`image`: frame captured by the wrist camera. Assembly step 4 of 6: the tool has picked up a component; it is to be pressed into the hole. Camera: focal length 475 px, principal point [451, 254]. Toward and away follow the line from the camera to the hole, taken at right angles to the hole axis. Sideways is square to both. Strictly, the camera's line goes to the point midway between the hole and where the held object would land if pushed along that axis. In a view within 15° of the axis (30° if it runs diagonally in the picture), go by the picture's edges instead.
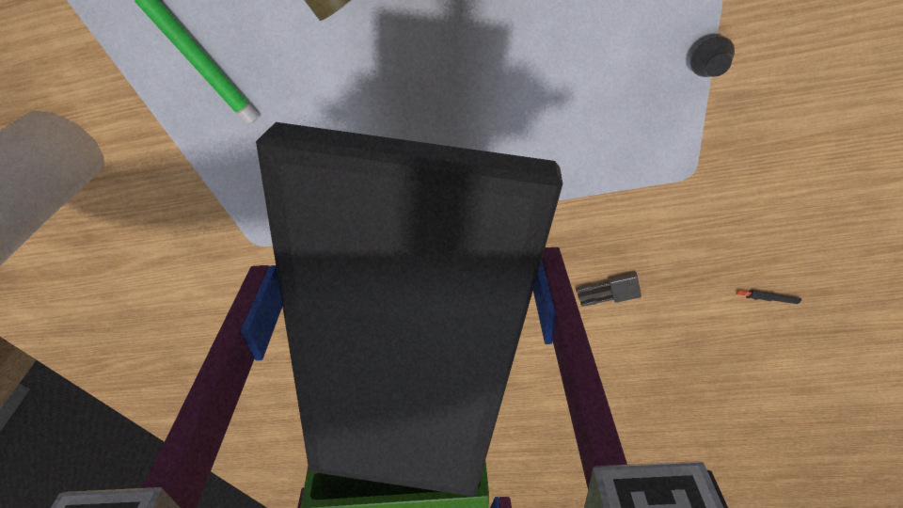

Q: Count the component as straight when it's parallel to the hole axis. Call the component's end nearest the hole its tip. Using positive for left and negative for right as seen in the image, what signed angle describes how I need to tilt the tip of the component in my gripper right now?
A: -9.4°

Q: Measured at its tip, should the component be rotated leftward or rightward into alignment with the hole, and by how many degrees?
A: Rightward, 9.4°

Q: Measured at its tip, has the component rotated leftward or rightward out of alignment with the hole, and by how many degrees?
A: Leftward, 9.4°

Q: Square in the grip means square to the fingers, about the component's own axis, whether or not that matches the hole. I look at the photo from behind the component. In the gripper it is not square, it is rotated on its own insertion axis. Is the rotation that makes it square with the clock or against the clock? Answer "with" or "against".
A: against

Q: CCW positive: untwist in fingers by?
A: +6.6°

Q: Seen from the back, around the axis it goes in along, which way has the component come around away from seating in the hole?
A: Clockwise

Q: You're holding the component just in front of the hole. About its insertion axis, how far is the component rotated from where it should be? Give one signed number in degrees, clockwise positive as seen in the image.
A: +8.6°
